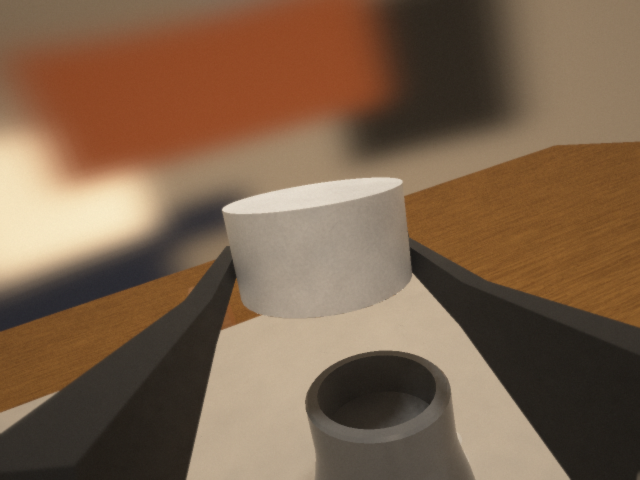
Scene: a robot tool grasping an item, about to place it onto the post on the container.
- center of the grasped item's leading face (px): (325, 280)
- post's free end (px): (375, 387)
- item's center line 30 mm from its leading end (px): (312, 196)
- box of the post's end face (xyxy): [307, 350, 447, 437]
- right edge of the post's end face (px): (443, 375)
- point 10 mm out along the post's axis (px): (371, 364)
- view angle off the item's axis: 70°
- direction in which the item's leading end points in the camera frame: [0.15, 0.96, 0.24]
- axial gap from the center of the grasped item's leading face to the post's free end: 46.2 mm
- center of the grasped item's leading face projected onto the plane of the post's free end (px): (348, 394)
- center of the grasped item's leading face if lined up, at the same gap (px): (355, 273)
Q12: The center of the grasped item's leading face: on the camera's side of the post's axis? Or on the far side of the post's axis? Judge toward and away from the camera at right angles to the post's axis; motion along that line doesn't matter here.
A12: camera's side
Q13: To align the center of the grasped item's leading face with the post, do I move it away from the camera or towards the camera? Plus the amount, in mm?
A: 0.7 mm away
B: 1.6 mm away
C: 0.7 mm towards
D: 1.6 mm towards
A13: B
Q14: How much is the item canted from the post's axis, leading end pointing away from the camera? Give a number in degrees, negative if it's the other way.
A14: 0
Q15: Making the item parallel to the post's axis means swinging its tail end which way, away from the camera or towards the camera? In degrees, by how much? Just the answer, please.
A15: 0°
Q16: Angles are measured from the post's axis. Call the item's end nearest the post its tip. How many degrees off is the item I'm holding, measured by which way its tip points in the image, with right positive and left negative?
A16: -2°
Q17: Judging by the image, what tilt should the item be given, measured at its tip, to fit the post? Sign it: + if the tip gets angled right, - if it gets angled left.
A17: 2°
